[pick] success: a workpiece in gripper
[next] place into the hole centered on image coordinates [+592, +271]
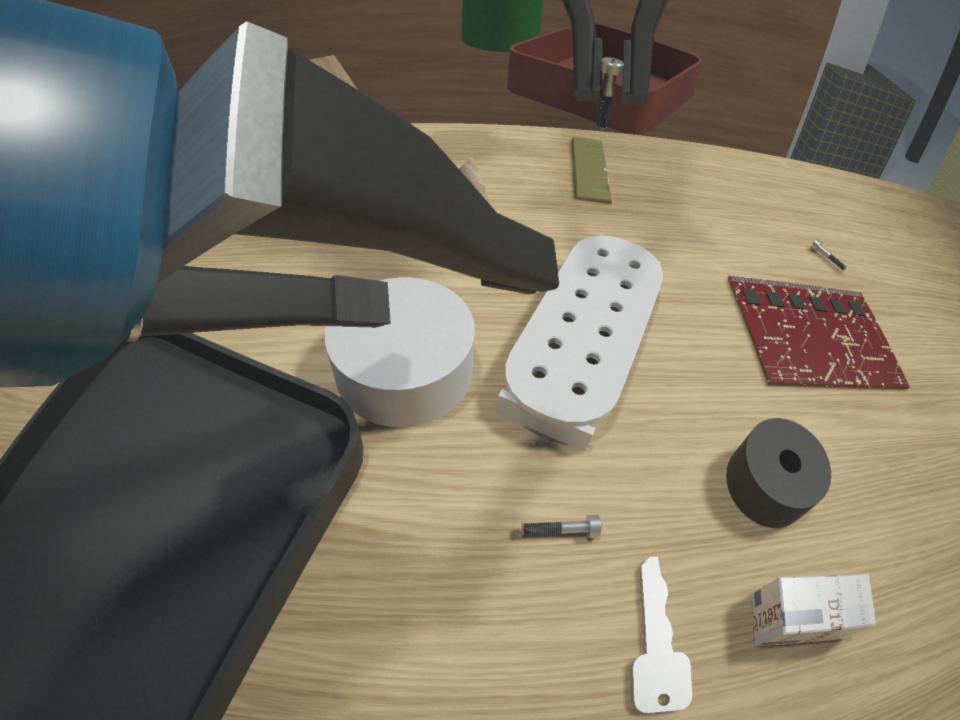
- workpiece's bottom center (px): (601, 126)
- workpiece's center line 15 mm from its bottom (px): (608, 87)
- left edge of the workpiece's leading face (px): (595, 124)
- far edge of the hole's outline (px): (593, 267)
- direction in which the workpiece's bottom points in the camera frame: [-0.04, 0.63, 0.77]
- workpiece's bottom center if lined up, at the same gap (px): (625, 130)
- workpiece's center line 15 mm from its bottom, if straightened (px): (608, 87)
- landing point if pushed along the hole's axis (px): (572, 268)
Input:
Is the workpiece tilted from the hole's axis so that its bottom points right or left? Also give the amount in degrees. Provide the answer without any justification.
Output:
1° right
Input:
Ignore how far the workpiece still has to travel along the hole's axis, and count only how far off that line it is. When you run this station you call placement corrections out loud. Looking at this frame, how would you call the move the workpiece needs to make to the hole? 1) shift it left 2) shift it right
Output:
2
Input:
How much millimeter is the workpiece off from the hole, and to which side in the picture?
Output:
9 mm to the left
